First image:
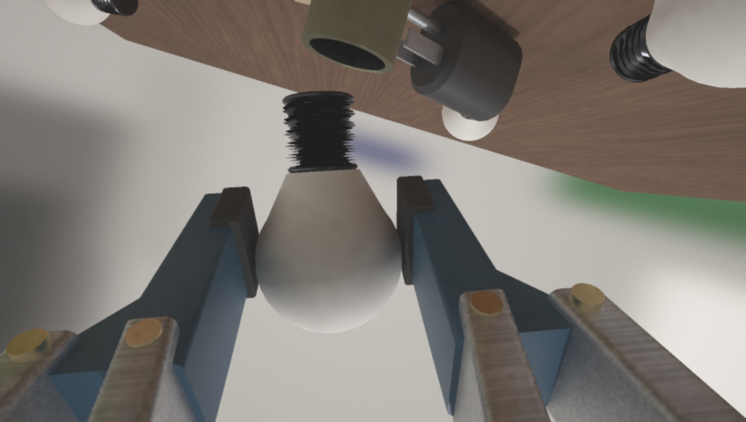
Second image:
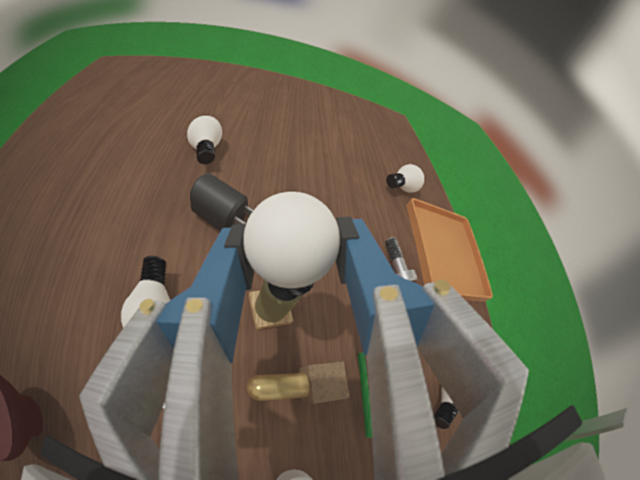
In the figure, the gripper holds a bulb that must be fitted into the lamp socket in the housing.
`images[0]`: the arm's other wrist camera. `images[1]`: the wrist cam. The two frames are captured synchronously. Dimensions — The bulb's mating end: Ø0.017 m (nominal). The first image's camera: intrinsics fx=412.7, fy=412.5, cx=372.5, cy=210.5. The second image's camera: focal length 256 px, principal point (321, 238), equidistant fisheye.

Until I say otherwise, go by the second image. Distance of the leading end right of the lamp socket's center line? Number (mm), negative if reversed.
+4.1
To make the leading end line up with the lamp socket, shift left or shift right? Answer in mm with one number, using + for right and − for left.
-4.1
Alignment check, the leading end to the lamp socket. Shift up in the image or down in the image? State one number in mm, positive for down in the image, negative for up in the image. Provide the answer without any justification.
-1.8
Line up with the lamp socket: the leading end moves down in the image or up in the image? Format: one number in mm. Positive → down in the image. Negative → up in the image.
-1.8
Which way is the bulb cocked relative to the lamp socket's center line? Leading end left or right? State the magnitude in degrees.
right, 19°
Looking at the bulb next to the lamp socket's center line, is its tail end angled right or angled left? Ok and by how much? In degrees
left, 19°
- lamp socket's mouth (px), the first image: (347, 55)
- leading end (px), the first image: (318, 97)
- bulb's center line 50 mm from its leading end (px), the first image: (333, 307)
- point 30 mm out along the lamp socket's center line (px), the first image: (314, 178)
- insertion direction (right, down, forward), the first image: [0.27, -0.96, -0.07]
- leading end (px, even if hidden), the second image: (298, 280)
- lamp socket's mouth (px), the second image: (284, 284)
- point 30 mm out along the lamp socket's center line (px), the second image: (300, 258)
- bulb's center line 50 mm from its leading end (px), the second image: (288, 220)
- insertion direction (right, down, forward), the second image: [-0.35, 0.52, 0.78]
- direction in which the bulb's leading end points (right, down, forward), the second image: [-0.02, 0.53, 0.85]
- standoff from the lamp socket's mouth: 11.6 mm
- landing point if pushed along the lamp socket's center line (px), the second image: (292, 288)
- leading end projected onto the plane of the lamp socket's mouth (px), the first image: (331, 47)
